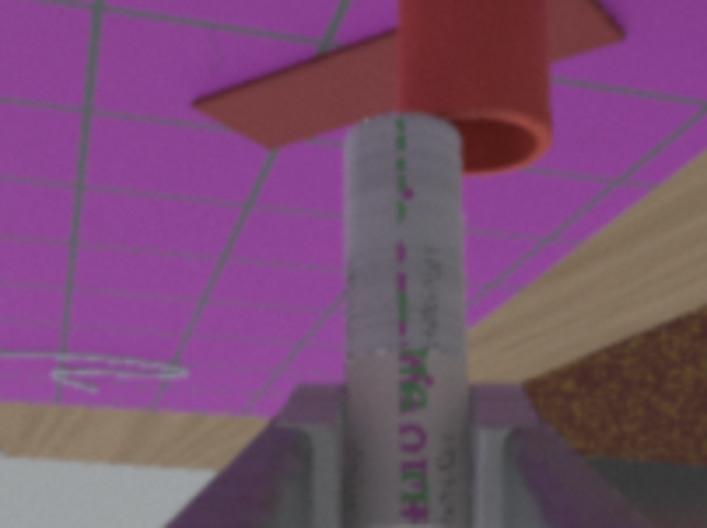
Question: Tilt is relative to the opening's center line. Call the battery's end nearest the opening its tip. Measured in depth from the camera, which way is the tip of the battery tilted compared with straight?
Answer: Away from the camera

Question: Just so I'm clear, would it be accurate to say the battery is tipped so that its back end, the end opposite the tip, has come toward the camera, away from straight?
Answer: Yes

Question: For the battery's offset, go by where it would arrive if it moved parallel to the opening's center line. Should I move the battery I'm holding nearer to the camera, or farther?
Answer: I should move it farther.

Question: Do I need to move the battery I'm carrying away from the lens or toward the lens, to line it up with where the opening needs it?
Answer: I need to move it away from the lens.

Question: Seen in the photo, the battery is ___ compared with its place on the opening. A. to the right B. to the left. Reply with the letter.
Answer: B

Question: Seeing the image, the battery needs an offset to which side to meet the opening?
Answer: The right

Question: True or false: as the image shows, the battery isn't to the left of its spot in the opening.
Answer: False
